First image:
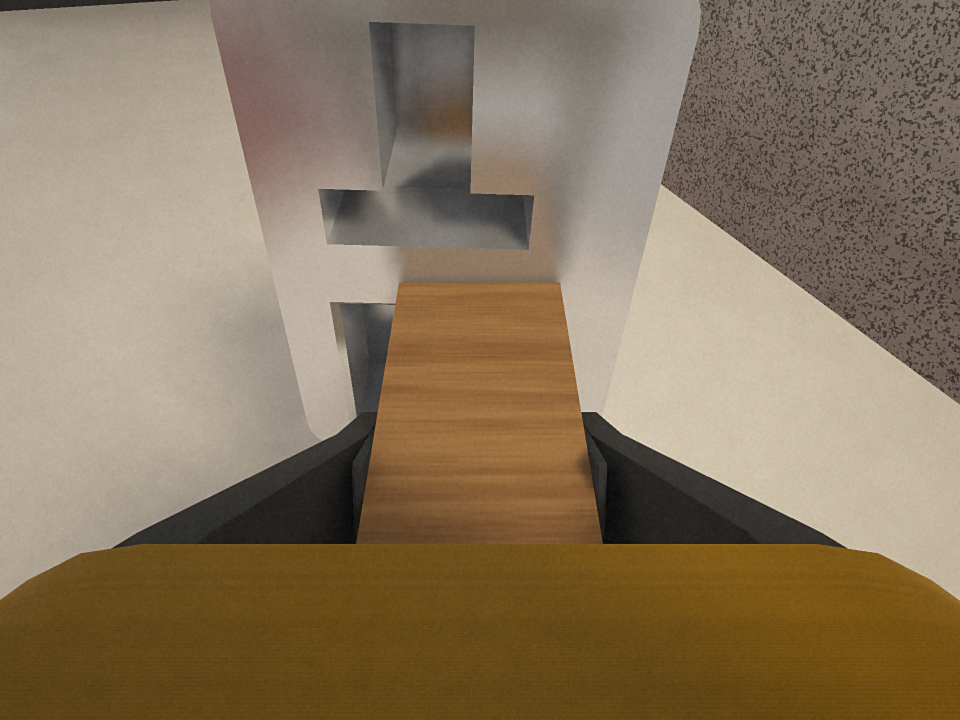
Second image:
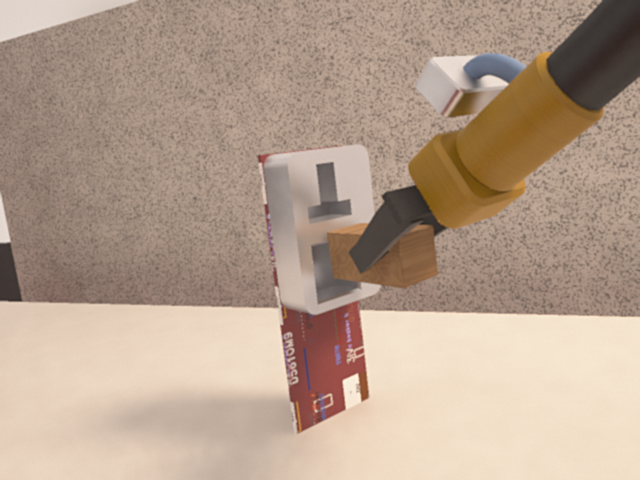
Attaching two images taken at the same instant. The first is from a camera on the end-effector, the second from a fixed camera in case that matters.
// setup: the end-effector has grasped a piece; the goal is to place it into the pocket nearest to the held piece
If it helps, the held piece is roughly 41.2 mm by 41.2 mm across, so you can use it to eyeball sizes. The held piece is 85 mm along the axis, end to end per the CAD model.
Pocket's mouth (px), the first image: x=431, y=375
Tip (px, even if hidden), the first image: x=479, y=341
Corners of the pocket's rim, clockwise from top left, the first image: x=338, y=308, x=520, y=312, x=508, y=432, x=357, y=428
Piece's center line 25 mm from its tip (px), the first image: x=479, y=407
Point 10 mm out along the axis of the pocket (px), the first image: x=429, y=400
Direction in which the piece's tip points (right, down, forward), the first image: [0.00, -0.68, 0.73]
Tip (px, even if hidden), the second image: x=346, y=249
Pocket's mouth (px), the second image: x=337, y=268
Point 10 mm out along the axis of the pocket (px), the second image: x=344, y=269
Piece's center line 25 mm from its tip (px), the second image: x=366, y=251
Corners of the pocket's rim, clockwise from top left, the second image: x=312, y=246, x=354, y=236, x=359, y=288, x=319, y=301
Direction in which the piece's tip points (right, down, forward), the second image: [-0.63, -0.05, 0.77]
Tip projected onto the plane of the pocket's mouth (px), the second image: x=346, y=249
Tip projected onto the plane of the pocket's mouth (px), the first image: x=479, y=341
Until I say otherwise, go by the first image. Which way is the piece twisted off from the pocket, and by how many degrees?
Counterclockwise, 2°
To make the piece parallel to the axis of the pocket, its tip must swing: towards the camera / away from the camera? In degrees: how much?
0 degrees
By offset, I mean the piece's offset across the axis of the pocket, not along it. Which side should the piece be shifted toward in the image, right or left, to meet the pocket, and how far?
Left, 13 mm
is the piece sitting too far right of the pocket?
yes
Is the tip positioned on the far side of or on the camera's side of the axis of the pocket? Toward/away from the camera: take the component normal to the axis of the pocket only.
Camera's side
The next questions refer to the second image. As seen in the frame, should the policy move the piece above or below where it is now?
Below
